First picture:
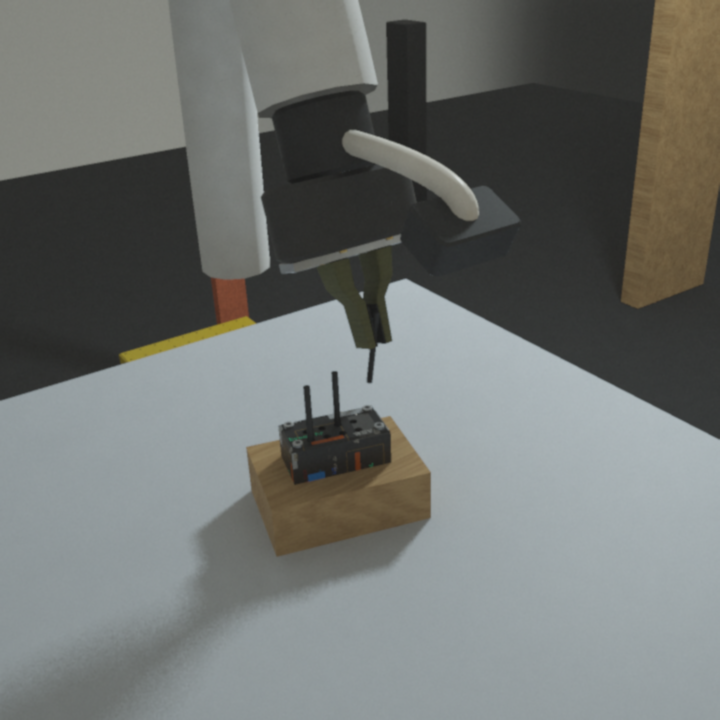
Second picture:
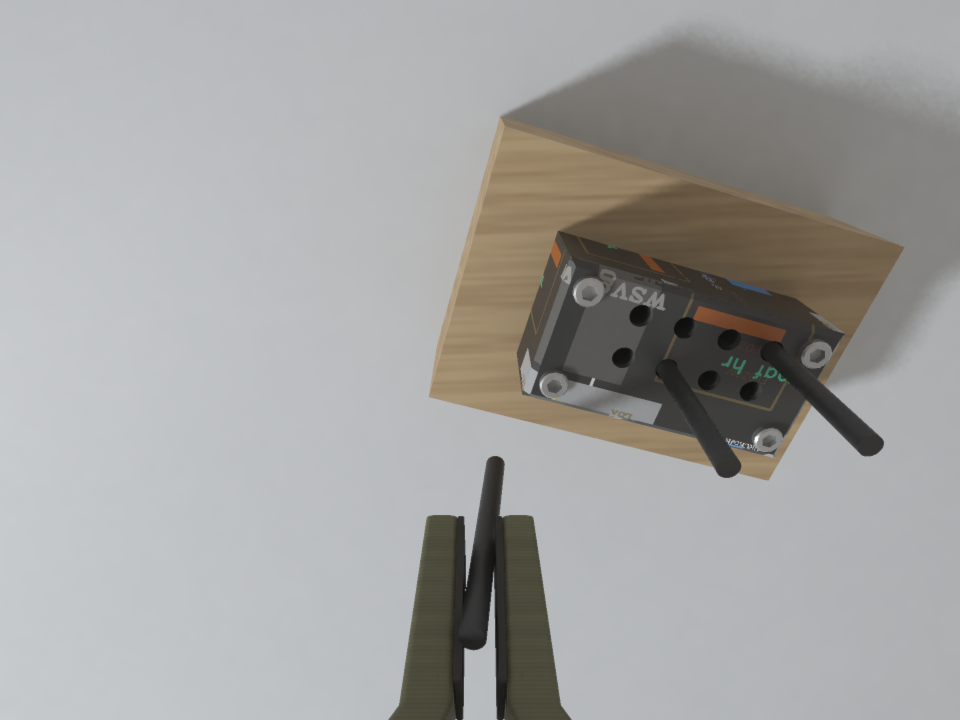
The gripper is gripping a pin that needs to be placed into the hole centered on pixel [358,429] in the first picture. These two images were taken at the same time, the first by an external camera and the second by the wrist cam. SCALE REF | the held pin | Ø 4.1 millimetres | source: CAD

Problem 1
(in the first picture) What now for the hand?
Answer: Swing the pin's back end 7.0 degrees to the left, pivoting on its tip. Shift the pin 8 mm to the left and 43 mm nearer to the camera. Then slide it straight in.
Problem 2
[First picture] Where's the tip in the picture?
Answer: (369, 381)
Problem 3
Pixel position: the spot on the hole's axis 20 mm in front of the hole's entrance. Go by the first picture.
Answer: (357, 401)
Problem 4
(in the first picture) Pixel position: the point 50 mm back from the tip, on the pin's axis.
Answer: (376, 313)
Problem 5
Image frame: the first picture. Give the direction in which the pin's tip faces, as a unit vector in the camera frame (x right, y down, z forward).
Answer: [-0.08, 0.87, 0.49]
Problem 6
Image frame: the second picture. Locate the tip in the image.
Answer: (495, 464)
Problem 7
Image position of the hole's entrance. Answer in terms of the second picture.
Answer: (641, 315)
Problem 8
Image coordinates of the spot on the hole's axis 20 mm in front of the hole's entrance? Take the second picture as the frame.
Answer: (667, 355)
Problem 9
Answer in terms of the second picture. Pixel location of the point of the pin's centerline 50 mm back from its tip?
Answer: (472, 638)
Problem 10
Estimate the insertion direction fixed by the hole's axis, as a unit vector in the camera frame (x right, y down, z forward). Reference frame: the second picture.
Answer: [0.00, -0.42, 0.91]
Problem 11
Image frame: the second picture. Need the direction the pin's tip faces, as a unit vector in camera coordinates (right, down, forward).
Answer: [0.09, -0.34, 0.94]
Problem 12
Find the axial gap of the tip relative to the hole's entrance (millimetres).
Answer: 9 mm
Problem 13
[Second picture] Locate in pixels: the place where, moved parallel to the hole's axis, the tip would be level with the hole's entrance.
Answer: (494, 441)
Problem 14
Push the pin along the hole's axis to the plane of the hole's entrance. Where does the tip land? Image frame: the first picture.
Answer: (369, 393)
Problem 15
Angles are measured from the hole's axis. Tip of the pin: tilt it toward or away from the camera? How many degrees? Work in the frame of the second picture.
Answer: Toward, 6.3°
